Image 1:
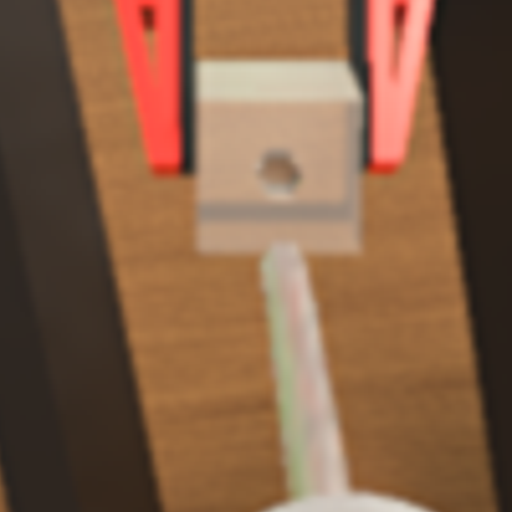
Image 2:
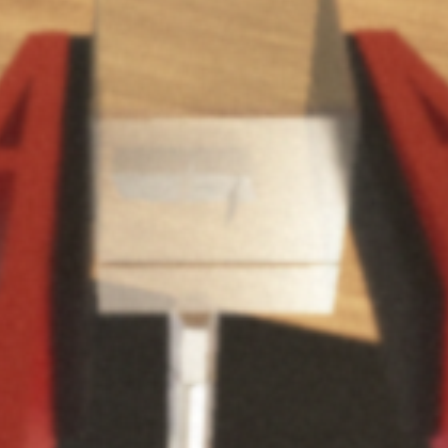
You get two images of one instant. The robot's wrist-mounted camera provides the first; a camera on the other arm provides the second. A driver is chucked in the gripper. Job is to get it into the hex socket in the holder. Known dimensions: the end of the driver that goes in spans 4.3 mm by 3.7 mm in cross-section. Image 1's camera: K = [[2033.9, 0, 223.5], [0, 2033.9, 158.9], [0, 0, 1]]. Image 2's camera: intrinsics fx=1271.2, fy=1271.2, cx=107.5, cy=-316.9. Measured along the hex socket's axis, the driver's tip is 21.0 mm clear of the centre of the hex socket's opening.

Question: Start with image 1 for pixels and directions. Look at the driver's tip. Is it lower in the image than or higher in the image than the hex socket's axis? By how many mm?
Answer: 3.6 mm lower

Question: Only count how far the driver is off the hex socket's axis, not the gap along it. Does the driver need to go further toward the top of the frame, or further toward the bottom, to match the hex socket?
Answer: Further toward the top
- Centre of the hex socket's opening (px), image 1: [279, 177]
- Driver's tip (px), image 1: [283, 261]
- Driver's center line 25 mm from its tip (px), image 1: [295, 339]
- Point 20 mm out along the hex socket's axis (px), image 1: [287, 223]
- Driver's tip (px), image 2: [194, 309]
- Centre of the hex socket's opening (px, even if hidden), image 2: [208, 211]
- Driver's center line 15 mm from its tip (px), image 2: [191, 391]
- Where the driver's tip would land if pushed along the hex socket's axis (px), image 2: [199, 173]
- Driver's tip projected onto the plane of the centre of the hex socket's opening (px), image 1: [275, 209]

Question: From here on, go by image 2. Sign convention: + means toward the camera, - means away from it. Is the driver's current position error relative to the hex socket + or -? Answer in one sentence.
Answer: The error is -.

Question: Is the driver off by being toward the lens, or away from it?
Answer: Away from the lens, 3.5 mm.
